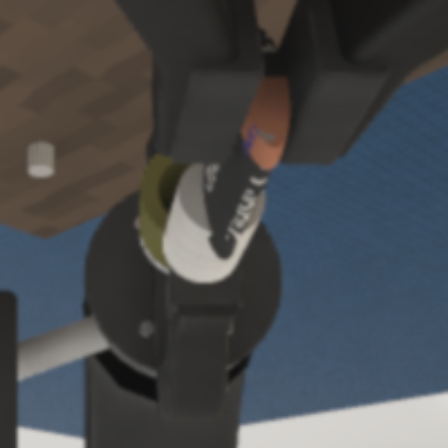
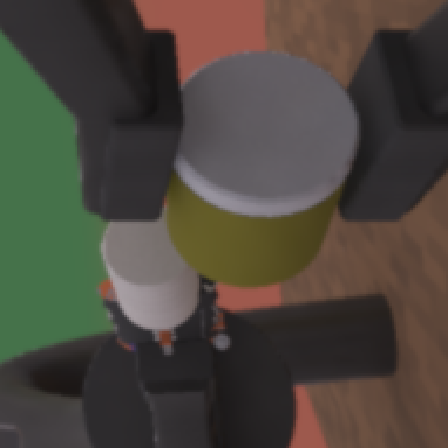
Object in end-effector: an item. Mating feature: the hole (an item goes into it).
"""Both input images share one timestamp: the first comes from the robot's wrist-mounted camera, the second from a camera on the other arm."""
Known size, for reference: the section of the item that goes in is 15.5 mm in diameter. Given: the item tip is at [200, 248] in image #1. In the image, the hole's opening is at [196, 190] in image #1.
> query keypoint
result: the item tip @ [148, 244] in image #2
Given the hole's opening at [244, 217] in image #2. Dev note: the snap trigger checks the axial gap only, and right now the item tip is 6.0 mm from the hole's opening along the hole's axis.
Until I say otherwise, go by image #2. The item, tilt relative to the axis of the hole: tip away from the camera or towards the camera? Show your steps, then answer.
Tip at [148, 244]
50 mm back along its center line: [166, 329]
If it were straight, that would be at [150, 351]
The difference has a component of 23.1 px away from the camera
At about 4.33 px/mm, that's 23.1 / 4.33 = 5.3 mm
Its rear end leans asin(5.3 / 50) = 6° that way, so its tip points towards the camera
So: Towards
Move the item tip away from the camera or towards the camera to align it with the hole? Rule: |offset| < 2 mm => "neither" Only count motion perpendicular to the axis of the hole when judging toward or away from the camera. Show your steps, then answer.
Image #2: tip at [148, 244], hole at [244, 217]
Image #1: tip at [200, 248], hole at [196, 190]
Let g be the gap along the axis, d the offset away from image #2's camera, and s the offset to the right in image #2
s ≈ -14.9 mm
In image #2 it looks 7.0 mm out along the axis: 0.5 g - 0.86 d - 0.09 s = 7.0
In image #1 it looks -11.5 mm out along the axis: 0.39 g + 0.34 d + 0.86 s = -11.5
Solving: g = 6.0 mm, d = -3.1 mm
So: Away
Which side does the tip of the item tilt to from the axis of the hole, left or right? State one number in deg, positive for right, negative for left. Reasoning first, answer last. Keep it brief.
Tip at [148, 244]
50 mm back along its center line: [166, 329]
If it were straight, that would be at [150, 351]
The difference has a component of 14.5 px right
At about 4.68 px/mm, that's 14.5 / 4.68 = 3.1 mm
Its rear end leans asin(3.1 / 50) = 4° that way, so its tip points left
So: -4
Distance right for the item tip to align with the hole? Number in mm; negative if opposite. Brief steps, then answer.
Tip at [148, 244], hole at [244, 217]
Gap along the axis ≈ 6.0 mm
Pushed straight in, it lands at [147, 226]
Its miss has a component of 96.0 px left
Scale that way ≈ 6.43 px/mm
Offset = 96.0 / 6.43 = 14.9 mm
So: 14.9
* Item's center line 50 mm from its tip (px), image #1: [252, 116]
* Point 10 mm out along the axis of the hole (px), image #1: [199, 171]
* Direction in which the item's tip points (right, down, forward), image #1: [0.00, 0.51, 0.86]
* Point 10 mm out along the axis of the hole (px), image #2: [239, 246]
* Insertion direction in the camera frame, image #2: [-0.11, -0.49, -0.87]
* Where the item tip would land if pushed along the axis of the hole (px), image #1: [198, 257]
